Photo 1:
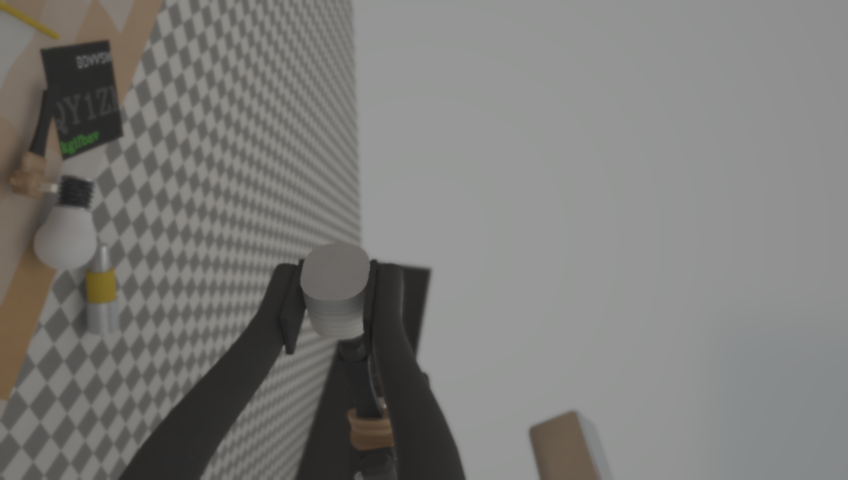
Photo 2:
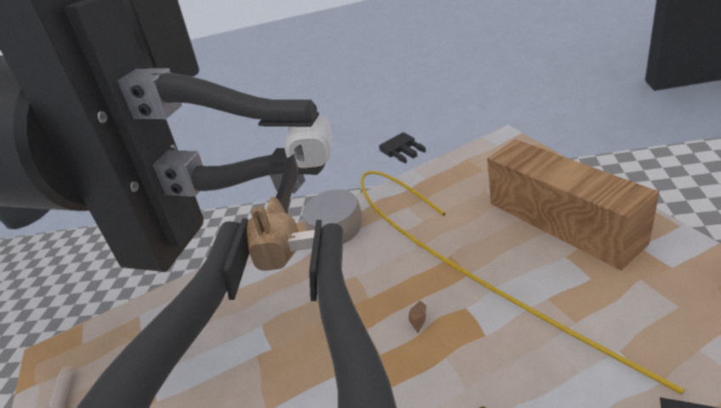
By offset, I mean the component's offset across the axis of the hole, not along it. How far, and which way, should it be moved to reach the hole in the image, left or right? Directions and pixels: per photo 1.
1.2 mm left
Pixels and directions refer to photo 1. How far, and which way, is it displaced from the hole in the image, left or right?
1.2 mm right
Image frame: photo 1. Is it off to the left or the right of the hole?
right
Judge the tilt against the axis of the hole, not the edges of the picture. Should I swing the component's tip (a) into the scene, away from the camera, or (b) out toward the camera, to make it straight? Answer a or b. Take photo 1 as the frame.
b
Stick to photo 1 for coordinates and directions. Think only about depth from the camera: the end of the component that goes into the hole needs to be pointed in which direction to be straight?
Toward the camera
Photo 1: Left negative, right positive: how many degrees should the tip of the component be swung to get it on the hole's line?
4°
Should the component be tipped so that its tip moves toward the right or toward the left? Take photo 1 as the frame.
Its tip should move toward the right.
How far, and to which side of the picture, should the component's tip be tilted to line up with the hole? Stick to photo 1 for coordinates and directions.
4° to the right
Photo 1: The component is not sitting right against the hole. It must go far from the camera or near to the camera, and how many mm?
Far from the camera, by 1.5 mm.
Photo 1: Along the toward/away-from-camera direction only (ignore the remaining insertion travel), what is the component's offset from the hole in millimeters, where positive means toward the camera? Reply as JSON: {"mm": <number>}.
{"mm": 1.5}
